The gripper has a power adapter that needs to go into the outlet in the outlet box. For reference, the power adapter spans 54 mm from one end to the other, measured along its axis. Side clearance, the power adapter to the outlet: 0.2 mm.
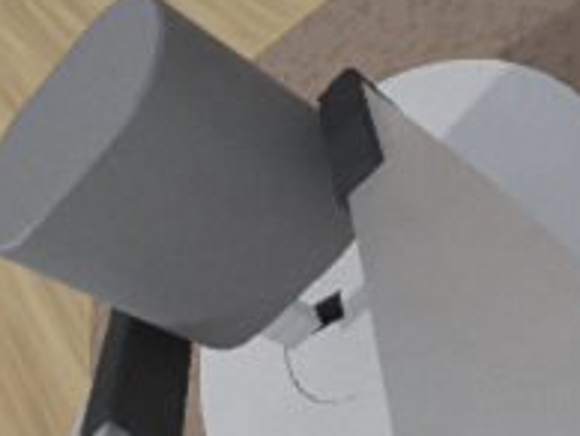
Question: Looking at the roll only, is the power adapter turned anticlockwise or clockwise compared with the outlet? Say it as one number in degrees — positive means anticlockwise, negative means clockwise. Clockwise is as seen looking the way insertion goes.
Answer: 14.2
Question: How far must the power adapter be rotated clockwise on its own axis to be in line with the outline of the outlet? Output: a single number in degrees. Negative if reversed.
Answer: 14.2
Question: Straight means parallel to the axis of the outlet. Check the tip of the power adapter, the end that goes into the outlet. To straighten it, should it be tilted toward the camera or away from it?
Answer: Away from it
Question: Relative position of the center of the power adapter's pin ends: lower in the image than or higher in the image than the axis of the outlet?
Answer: lower
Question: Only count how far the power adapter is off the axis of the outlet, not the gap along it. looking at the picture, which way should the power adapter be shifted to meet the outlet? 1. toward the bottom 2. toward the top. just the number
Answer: 2
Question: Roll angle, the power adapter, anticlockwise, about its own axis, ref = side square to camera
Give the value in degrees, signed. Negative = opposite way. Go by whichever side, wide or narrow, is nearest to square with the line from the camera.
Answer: -25.6
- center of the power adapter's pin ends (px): [355, 284]
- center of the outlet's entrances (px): [378, 282]
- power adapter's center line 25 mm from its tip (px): [236, 217]
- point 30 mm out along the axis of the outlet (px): [242, 202]
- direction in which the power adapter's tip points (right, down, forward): [0.71, 0.41, 0.57]
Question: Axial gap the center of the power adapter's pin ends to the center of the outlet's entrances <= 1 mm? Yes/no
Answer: no
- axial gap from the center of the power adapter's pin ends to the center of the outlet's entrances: 4.4 mm
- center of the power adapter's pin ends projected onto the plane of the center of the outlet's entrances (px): [373, 294]
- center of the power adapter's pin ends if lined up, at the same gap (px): [360, 272]
